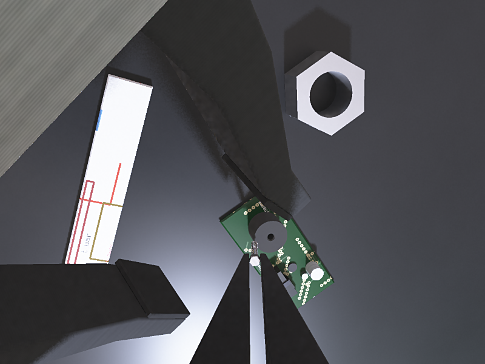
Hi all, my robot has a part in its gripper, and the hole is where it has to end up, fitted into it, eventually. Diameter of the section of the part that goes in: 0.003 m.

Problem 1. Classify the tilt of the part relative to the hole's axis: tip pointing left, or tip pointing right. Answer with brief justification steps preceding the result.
Tip at (254, 243)
10 mm back along its center line: (254, 252)
If it were straight, that would be at (259, 252)
The difference has a component of 5.1 px left
At about 2.14 px/mm, that's 5.1 / 2.14 = 2.4 mm
Its rear end leans asin(2.4 / 10) = 14° that way, so its tip points right
Answer: Right

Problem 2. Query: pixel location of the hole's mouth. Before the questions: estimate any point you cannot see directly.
(271, 237)

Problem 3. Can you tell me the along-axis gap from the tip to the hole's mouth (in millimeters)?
2.0 mm

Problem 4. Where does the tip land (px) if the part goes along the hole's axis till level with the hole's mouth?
(253, 241)
